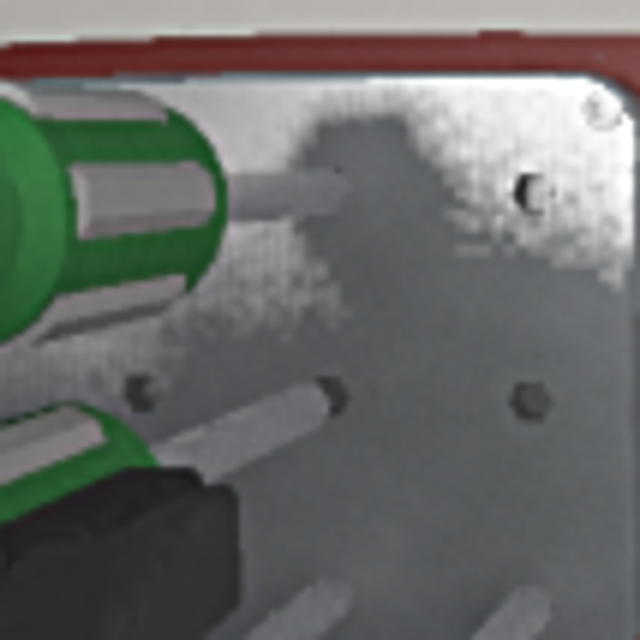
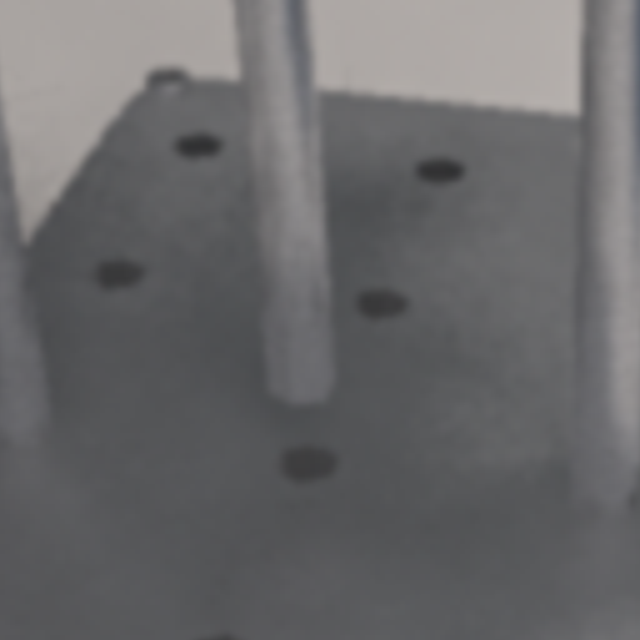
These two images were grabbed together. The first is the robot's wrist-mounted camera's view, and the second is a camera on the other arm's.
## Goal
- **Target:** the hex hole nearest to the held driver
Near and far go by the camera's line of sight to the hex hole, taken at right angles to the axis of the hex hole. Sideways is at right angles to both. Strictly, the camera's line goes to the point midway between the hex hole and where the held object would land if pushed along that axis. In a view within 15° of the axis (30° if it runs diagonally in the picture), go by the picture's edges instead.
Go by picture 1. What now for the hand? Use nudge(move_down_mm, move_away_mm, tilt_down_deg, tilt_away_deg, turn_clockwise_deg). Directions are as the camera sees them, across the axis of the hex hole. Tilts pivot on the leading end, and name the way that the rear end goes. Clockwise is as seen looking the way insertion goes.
nudge(0.0, 0.0, 0, 0, 0)
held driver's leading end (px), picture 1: [310, 404]
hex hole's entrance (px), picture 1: [328, 396]
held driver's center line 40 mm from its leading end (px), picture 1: [209, 452]
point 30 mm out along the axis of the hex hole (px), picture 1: [260, 426]
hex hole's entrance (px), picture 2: [307, 463]
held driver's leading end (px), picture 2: [302, 389]
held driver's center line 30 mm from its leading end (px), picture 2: [279, 103]
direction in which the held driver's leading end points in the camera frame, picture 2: [-0.02, 0.75, 0.66]
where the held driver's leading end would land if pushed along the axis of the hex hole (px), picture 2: [307, 463]
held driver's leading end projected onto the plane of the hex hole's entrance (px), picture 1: [329, 396]
